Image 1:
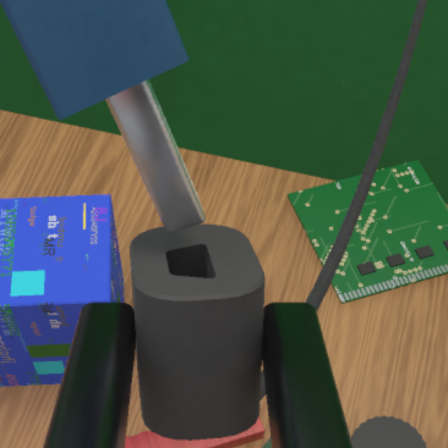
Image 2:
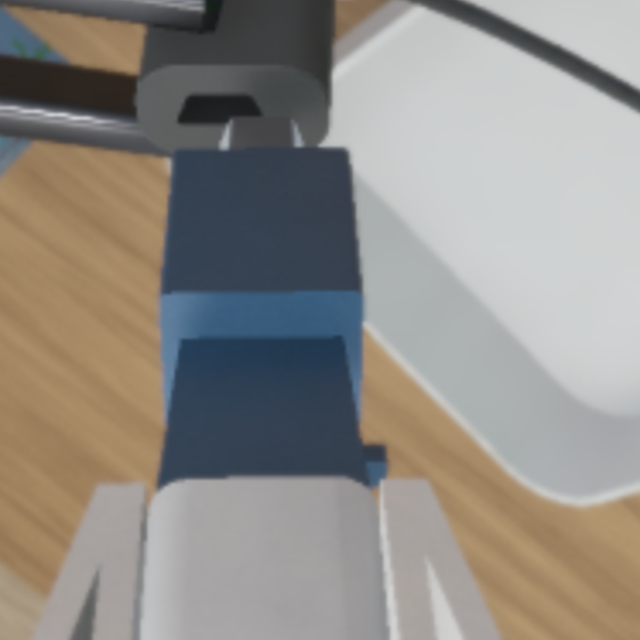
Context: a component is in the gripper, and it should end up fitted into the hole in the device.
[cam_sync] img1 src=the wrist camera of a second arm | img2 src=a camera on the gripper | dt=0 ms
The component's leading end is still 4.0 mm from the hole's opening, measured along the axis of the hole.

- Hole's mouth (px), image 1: (189, 261)
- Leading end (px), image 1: (184, 217)
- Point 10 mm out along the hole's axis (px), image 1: (187, 186)
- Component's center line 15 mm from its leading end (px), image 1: (136, 109)
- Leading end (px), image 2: (261, 135)
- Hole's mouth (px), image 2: (220, 109)
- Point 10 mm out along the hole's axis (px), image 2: (214, 172)
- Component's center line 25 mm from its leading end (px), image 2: (261, 240)
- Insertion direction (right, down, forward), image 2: [0.00, -0.88, 0.47]
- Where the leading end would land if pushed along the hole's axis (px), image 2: (263, 110)
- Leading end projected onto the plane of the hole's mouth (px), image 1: (185, 245)
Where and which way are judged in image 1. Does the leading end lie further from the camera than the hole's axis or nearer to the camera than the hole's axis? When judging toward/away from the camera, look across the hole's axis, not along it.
Further
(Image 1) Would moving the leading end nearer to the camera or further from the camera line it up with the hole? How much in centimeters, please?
0.5 cm nearer
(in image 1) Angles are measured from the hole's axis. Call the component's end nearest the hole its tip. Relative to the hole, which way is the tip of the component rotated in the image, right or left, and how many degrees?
Right, 22 degrees
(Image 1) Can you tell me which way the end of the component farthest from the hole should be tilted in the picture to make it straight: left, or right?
Right
